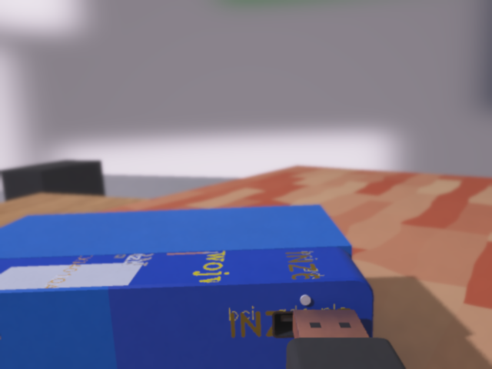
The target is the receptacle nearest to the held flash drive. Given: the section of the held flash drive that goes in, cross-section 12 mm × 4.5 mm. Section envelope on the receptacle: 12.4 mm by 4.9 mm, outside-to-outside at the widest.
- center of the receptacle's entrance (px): [305, 323]
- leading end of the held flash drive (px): [323, 319]
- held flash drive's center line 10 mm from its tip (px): [334, 351]
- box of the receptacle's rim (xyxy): [274, 311, 336, 336]
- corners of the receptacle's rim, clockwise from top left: [274, 313], [336, 311], [336, 334], [274, 336]
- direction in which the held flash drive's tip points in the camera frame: [0.00, -0.19, 0.98]
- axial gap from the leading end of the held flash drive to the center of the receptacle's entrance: 1.5 mm
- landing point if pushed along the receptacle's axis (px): [322, 315]
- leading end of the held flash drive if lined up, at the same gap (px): [306, 328]
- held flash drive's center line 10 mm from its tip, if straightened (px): [334, 351]
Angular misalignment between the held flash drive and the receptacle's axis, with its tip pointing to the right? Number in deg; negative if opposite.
0
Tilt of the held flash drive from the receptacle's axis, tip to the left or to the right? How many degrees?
0°
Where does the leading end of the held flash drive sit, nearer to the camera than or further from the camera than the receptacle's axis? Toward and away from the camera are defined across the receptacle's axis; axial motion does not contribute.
nearer
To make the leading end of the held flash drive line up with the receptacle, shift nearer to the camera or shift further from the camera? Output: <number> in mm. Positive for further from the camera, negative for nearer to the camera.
+0.7
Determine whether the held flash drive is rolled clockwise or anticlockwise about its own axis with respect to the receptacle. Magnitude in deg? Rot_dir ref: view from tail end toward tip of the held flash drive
clockwise, 2°
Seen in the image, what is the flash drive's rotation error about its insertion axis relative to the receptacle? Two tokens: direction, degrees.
clockwise 2
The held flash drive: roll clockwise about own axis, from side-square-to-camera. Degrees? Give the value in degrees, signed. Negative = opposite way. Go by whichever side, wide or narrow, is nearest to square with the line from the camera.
+20
